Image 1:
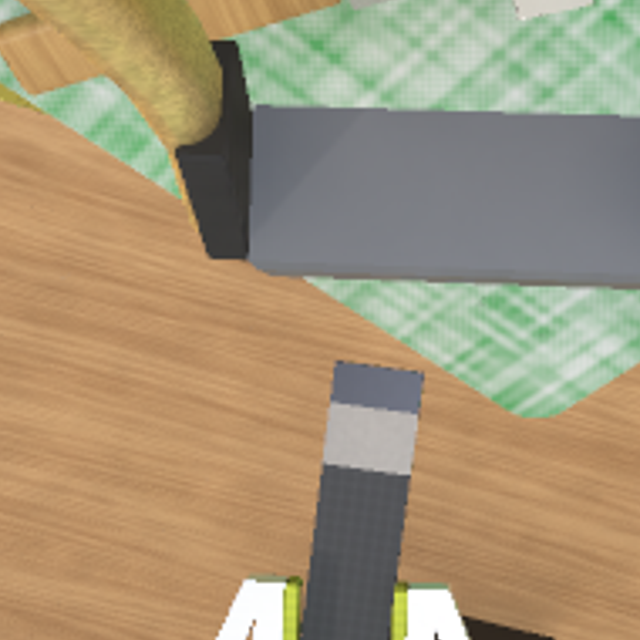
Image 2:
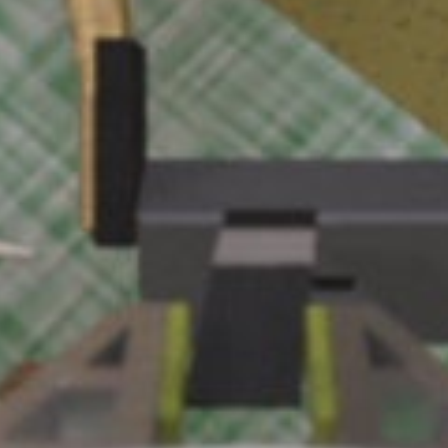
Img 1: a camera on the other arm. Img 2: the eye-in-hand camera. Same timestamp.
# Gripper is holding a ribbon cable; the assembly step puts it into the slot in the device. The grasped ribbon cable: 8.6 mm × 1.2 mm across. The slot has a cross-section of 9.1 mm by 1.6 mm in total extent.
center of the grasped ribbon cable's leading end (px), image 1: x=380, y=366
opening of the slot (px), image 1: x=431, y=279
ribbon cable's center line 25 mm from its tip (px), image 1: x=346, y=618
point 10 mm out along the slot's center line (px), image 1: x=426, y=376
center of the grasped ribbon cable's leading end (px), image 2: x=271, y=215
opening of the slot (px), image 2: x=311, y=286
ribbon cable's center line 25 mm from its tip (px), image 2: x=246, y=367
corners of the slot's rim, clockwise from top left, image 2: x=267, y=279, x=355, y=279, x=354, y=293, x=267, y=293
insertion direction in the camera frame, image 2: [-0.01, -0.33, 0.94]
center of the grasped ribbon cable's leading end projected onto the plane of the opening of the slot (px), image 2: x=269, y=178
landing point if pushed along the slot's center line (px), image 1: x=383, y=271
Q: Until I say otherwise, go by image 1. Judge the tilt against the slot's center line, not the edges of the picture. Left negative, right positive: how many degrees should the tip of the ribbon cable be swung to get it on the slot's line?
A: -5°
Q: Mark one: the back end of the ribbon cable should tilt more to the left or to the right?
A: right
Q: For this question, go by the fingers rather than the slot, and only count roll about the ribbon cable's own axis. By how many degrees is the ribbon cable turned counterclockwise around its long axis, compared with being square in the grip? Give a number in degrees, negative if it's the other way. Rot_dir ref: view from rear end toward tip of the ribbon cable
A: 3
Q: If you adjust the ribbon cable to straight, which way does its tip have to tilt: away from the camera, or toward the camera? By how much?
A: Away from the camera, 4 degrees
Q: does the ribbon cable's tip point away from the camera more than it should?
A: no
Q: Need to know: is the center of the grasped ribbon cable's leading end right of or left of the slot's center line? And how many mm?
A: left, 4.7 mm
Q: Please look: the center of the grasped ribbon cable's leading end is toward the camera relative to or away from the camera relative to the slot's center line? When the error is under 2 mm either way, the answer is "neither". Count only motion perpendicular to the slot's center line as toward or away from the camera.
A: toward
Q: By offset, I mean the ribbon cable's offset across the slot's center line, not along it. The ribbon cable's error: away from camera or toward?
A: Toward the camera.
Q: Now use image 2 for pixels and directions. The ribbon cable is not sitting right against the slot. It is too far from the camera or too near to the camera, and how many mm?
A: Too near to the camera, by 12.5 mm.
